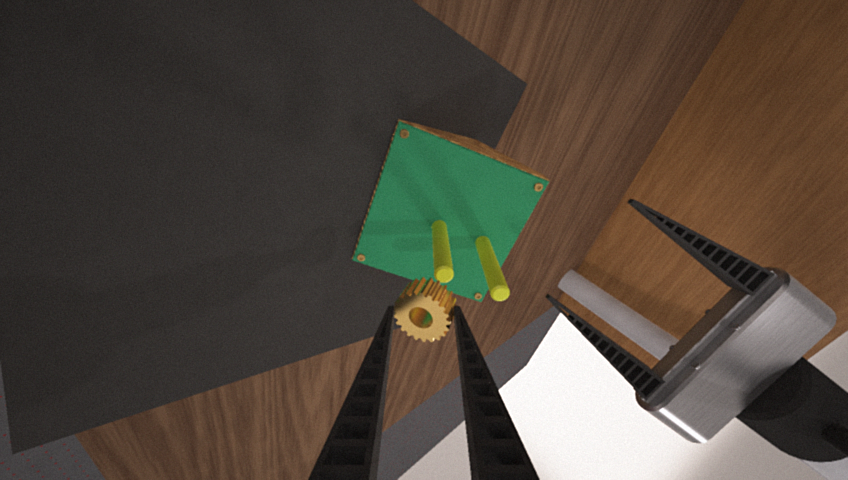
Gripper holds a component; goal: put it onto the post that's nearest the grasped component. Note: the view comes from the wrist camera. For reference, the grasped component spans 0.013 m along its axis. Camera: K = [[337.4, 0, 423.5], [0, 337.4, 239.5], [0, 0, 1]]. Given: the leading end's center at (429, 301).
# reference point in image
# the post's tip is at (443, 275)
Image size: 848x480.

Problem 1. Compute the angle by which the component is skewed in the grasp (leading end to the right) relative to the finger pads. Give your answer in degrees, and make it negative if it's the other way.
19

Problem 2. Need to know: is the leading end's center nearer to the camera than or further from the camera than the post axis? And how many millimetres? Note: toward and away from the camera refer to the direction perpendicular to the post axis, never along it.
further, 3.8 mm

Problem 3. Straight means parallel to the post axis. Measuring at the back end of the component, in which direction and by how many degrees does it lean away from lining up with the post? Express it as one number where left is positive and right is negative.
+19°
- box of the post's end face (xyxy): [436, 269, 451, 282]
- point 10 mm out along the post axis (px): (445, 286)
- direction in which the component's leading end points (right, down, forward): [0.32, -0.41, 0.85]
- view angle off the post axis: 32°
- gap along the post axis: 16.2 mm
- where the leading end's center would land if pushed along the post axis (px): (429, 282)
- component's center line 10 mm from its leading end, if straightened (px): (430, 314)
